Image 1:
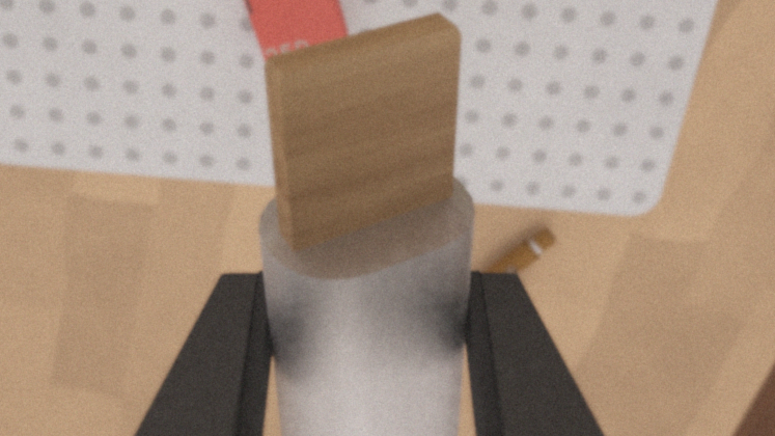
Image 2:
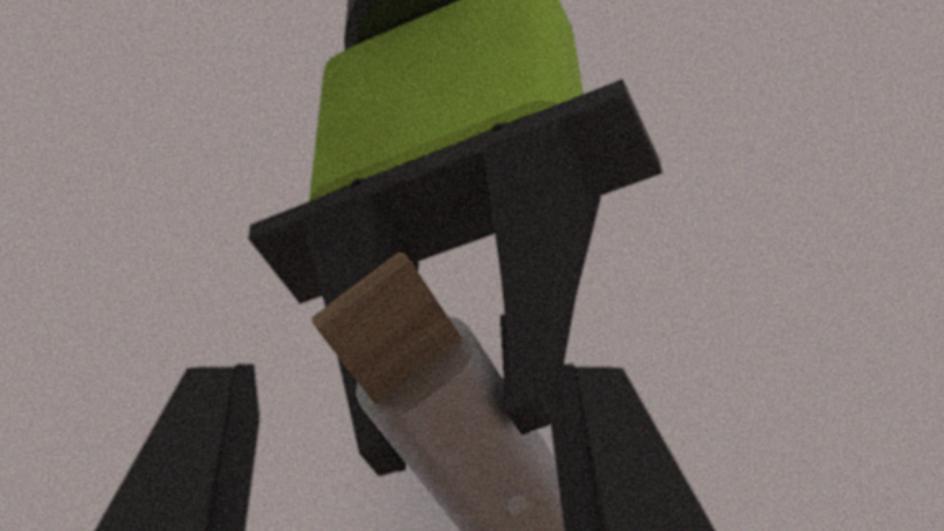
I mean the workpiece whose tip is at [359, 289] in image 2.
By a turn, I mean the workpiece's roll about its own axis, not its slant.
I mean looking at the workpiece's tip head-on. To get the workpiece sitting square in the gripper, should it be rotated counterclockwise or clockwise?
clockwise

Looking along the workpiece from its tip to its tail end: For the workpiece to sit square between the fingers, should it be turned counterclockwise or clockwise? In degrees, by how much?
clockwise, 27.9 degrees

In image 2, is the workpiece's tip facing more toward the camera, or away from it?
toward

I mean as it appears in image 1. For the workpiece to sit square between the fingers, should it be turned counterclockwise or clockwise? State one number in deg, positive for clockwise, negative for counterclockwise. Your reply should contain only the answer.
+27.9
